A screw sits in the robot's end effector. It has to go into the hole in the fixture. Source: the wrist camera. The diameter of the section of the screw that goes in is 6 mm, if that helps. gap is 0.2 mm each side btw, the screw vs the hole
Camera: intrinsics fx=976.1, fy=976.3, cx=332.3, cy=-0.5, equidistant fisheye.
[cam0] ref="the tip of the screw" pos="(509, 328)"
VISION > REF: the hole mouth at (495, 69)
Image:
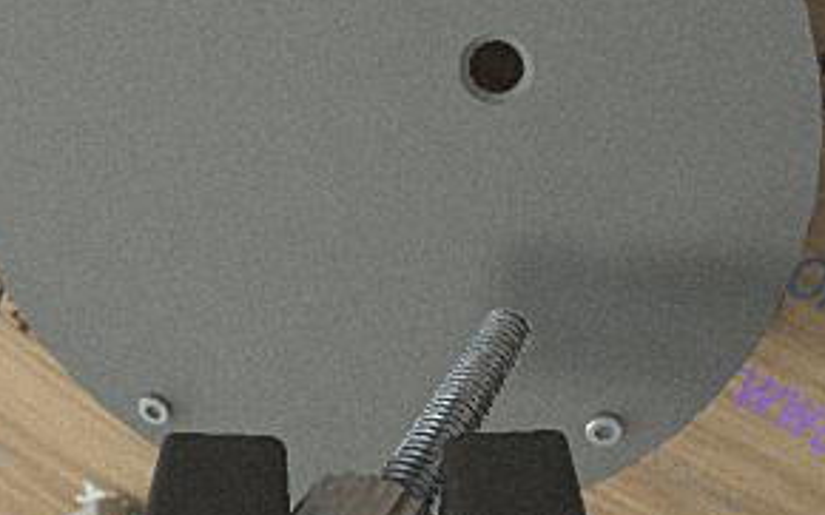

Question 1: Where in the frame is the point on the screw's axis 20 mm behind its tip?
(438, 442)
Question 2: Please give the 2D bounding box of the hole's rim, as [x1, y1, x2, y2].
[467, 41, 523, 96]
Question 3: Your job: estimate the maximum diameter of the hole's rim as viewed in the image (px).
56
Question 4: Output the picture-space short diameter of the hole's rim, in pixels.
54
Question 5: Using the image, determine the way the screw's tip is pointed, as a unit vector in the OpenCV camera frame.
[0.48, -0.29, 0.83]
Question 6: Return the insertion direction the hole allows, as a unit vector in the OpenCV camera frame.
[0.25, -0.20, 0.95]
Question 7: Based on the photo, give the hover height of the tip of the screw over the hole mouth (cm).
1.1
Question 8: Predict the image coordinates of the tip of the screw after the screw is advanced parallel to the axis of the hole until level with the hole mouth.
(517, 284)
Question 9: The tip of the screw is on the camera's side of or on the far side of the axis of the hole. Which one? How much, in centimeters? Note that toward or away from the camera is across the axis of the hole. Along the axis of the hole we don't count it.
2.6 cm to the far side
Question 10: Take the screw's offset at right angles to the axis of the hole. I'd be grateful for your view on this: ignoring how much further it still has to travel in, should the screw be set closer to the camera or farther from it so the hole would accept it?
closer
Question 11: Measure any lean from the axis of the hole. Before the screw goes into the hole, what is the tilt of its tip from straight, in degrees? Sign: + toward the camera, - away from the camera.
+9°
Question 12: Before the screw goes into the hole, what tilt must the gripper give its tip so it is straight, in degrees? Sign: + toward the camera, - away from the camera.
-9°
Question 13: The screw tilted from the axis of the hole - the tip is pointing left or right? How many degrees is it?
13° right
